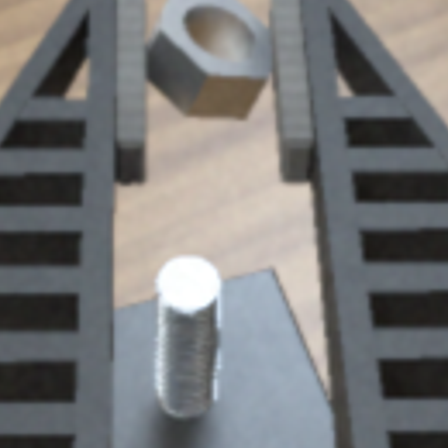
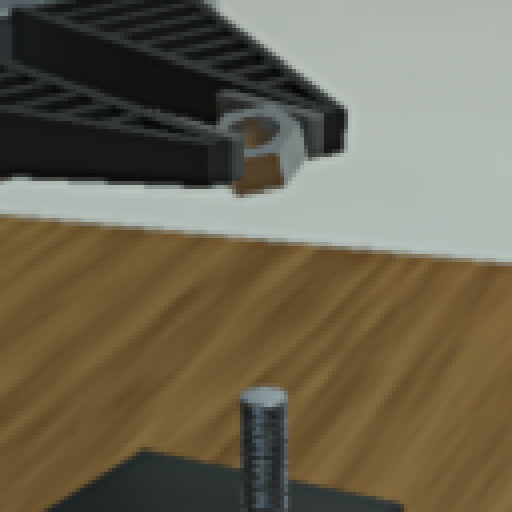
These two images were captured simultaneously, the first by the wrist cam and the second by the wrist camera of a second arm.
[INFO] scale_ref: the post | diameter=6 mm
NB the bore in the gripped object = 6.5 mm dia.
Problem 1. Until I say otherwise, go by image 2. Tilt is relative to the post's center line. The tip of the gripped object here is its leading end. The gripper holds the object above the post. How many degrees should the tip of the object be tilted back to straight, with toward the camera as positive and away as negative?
+18.9°

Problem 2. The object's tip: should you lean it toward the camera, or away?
toward

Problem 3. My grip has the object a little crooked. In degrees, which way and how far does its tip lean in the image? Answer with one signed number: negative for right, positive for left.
-11.2°

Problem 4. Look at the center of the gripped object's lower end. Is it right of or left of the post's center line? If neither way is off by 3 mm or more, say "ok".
ok
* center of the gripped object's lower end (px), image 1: (196, 77)
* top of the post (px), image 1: (188, 283)
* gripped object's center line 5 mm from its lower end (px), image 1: (219, 33)
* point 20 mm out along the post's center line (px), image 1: (192, 135)
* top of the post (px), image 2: (263, 395)
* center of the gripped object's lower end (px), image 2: (260, 169)
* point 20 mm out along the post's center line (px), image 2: (262, 231)
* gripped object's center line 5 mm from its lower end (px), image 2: (251, 133)
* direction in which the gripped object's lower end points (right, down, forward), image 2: [0.20, 0.69, 0.69]
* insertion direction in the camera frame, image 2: [0.01, 0.90, 0.44]
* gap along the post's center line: 0.0273 m
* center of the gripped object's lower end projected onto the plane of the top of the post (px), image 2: (262, 395)
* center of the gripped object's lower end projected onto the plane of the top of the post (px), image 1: (190, 283)
